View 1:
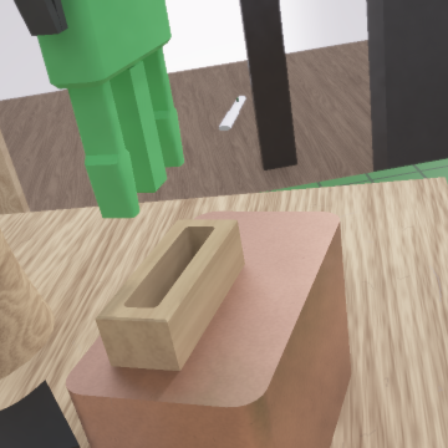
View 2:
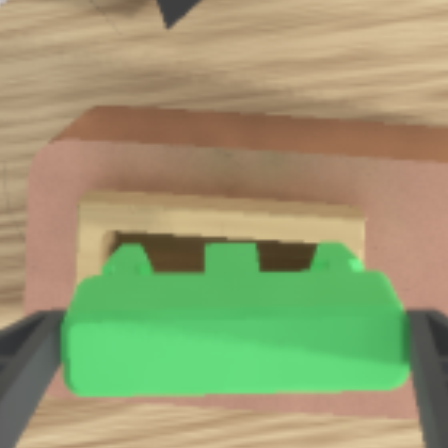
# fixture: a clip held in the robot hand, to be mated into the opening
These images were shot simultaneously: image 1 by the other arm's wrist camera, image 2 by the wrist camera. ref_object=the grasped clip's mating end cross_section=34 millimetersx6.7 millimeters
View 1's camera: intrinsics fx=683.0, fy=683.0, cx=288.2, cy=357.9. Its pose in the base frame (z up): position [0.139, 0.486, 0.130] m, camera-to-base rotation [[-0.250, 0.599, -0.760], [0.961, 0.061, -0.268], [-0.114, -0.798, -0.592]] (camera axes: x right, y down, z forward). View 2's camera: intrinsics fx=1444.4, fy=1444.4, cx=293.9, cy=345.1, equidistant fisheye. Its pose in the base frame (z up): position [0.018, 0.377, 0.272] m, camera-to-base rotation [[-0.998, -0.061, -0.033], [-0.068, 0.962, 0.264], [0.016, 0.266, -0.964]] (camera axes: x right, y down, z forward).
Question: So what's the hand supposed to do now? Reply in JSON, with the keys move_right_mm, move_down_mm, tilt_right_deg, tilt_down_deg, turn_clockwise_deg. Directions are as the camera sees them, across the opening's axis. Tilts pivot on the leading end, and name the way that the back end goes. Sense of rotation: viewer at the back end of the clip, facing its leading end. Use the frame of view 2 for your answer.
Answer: {"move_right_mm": -2.4, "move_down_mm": 2.8, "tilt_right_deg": -2, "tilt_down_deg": 0, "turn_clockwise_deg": 4}
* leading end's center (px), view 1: (146, 187)
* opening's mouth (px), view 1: (172, 263)
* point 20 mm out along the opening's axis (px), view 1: (150, 173)
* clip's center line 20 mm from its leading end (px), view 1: (123, 84)
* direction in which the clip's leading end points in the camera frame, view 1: [0.10, 0.82, 0.56]
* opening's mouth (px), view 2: (218, 261)
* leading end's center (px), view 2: (231, 266)
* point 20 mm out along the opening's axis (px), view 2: (212, 293)
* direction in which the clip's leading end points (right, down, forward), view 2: [-0.05, -0.27, 0.96]
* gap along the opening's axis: 1.6 cm
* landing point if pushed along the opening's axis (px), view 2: (233, 243)
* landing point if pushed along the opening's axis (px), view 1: (164, 257)
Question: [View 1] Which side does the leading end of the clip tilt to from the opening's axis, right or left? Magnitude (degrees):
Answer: left, 1.3 degrees
